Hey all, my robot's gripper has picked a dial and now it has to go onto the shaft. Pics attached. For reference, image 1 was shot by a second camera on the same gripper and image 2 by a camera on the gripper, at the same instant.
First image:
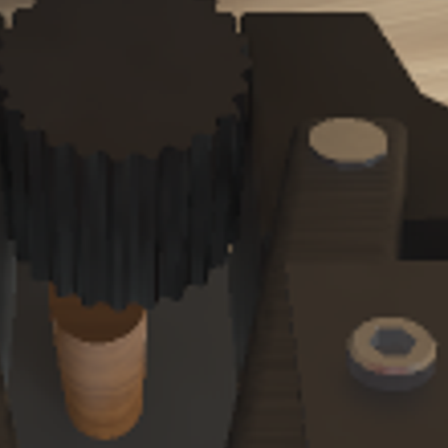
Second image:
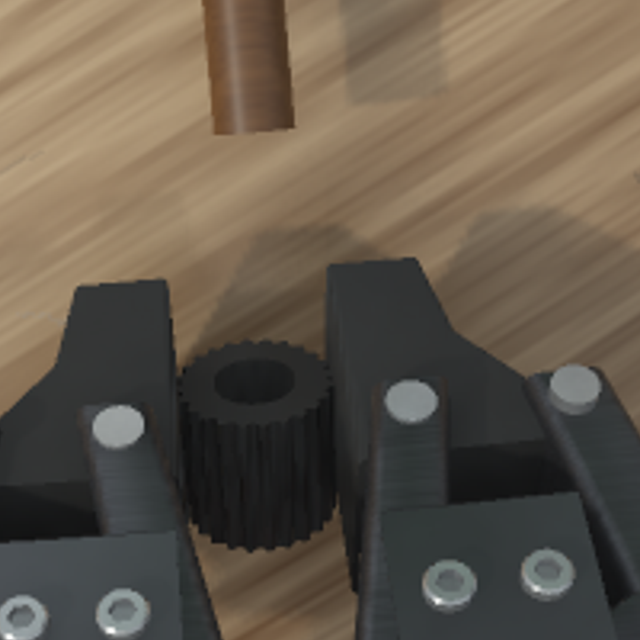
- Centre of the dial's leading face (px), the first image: (122, 214)
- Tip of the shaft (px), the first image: (98, 295)
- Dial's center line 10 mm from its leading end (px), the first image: (122, 121)
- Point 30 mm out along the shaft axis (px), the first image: (91, 188)
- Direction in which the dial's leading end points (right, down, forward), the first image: [0.00, 0.73, 0.68]
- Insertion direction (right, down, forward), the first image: [0.00, 0.43, 0.90]
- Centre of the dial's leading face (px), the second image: (254, 380)
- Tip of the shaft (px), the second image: (254, 131)
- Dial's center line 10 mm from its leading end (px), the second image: (259, 460)
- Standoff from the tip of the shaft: 25.1 mm
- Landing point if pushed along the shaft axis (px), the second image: (234, 133)
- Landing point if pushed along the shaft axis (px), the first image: (122, 299)
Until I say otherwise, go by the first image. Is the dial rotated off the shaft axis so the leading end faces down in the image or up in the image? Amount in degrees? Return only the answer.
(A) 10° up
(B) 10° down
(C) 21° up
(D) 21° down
D
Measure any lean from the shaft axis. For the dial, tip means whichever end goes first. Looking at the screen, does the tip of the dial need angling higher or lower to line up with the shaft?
Higher
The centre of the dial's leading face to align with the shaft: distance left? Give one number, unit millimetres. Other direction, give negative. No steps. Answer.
2.0
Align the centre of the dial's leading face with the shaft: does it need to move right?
No
